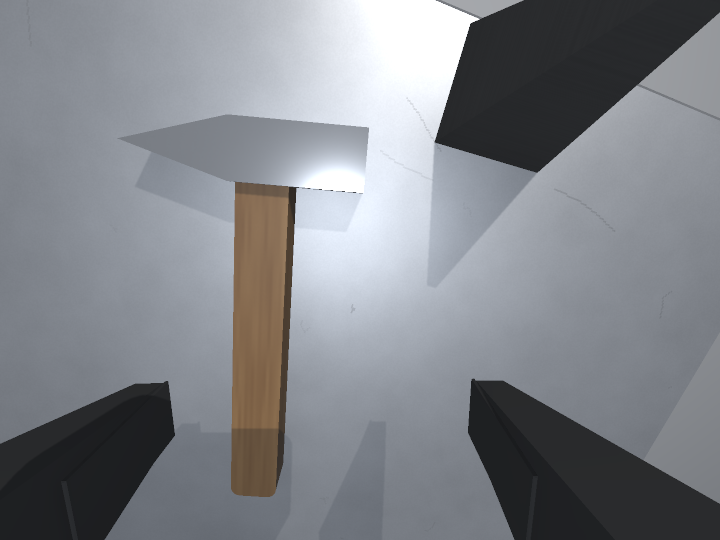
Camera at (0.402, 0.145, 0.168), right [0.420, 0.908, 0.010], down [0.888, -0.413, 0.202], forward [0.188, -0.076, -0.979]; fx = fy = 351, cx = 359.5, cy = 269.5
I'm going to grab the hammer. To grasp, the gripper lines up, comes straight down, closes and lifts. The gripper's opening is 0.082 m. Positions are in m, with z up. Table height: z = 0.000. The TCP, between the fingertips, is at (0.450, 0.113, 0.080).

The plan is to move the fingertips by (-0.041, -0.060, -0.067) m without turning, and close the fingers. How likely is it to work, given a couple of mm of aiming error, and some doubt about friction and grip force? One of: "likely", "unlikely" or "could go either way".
unlikely

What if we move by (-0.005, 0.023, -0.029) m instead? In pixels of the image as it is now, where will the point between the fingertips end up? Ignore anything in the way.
(381, 321)

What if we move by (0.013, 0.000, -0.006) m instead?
(341, 430)

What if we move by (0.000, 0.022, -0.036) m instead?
(384, 328)

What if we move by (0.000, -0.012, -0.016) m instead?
(291, 393)

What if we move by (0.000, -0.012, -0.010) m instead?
(289, 402)

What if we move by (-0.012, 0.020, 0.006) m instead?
(371, 348)

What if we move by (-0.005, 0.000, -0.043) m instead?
(326, 333)
